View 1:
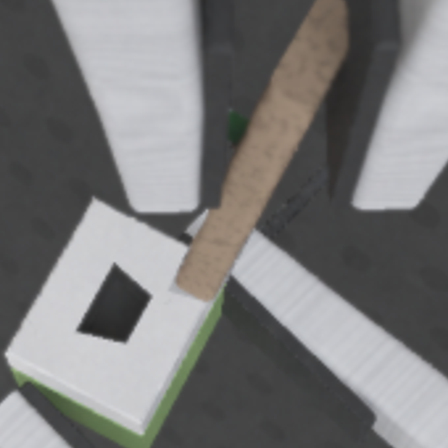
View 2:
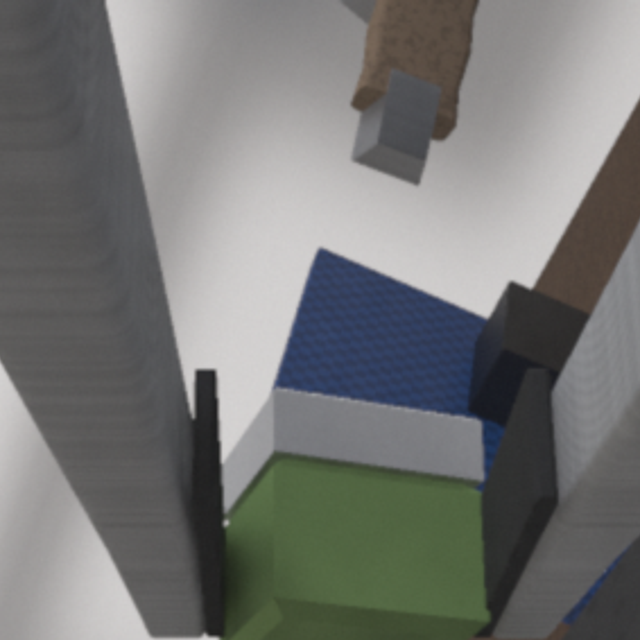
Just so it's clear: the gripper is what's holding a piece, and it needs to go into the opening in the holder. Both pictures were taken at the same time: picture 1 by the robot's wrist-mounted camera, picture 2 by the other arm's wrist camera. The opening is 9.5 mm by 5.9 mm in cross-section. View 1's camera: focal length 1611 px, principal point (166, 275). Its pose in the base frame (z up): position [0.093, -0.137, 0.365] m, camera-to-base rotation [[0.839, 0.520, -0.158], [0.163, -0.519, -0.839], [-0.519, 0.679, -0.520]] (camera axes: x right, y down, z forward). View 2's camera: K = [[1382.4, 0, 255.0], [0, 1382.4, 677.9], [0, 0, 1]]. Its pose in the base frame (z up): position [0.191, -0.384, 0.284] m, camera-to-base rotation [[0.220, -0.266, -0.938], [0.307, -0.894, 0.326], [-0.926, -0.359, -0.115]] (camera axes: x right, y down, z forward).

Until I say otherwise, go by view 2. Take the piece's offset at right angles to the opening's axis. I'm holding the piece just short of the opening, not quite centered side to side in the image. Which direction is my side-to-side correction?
Leftward.
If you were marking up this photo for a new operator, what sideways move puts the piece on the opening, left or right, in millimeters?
Left, 6 mm
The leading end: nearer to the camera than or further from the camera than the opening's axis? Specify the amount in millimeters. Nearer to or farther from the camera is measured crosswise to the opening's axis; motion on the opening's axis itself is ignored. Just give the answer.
10 mm nearer
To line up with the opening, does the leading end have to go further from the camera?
Yes
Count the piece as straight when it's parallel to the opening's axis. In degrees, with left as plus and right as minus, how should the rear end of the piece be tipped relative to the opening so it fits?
+12°
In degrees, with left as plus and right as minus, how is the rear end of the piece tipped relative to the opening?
-12°
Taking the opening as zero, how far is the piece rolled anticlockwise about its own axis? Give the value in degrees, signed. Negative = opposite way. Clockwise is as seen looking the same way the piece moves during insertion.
0
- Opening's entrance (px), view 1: (117, 308)
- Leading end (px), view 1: (204, 273)
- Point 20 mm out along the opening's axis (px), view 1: (111, 260)
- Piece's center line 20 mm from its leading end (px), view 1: (244, 193)
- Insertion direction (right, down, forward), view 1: [0.00, 0.28, 0.96]
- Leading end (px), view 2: (393, 163)
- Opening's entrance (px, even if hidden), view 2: (346, 441)
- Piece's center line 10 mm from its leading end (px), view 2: (410, 83)
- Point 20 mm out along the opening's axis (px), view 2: (344, 279)
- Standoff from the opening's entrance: 28 mm
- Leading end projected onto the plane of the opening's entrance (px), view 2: (398, 398)
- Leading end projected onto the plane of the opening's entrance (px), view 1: (200, 338)
